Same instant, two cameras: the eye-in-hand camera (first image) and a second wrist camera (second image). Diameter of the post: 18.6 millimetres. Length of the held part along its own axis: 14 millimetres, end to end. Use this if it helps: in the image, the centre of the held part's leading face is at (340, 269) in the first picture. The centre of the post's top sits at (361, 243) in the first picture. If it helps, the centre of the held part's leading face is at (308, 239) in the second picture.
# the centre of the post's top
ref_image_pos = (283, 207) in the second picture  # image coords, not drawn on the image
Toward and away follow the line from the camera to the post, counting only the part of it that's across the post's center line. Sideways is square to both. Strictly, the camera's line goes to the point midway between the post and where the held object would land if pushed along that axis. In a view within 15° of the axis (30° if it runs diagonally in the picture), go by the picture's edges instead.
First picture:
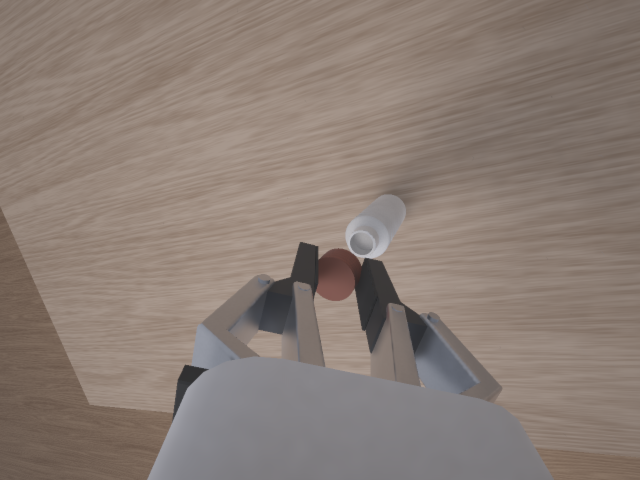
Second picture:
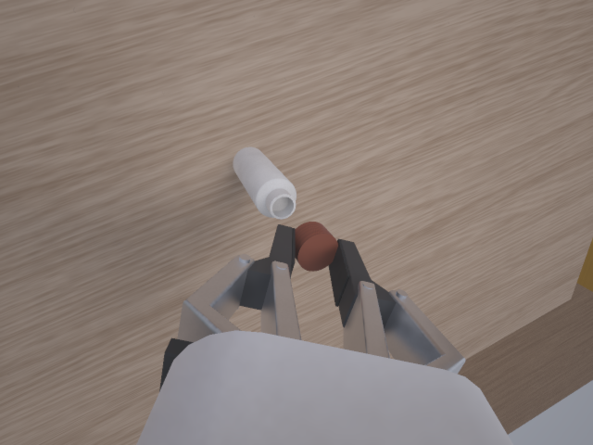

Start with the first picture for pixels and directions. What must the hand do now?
It's lined up and straight, so slide it straight on.

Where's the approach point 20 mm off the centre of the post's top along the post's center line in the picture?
(352, 254)

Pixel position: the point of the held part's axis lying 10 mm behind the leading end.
(334, 276)

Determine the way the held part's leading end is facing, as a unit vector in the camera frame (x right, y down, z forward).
[0.36, -0.29, 0.89]

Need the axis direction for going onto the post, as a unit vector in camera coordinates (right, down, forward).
[0.36, -0.29, 0.89]

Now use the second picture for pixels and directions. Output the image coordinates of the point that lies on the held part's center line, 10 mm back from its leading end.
(315, 248)

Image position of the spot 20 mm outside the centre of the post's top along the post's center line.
(293, 220)

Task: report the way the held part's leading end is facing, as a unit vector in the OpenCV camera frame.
[-0.36, -0.46, 0.81]

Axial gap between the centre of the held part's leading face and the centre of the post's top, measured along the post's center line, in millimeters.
44 mm

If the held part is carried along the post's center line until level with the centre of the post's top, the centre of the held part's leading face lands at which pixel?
(283, 207)

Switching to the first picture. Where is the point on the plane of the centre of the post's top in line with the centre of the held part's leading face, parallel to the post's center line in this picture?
(361, 244)

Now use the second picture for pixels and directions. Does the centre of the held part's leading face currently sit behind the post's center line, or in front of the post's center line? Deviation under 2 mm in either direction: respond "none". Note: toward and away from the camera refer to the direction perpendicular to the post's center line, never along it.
none
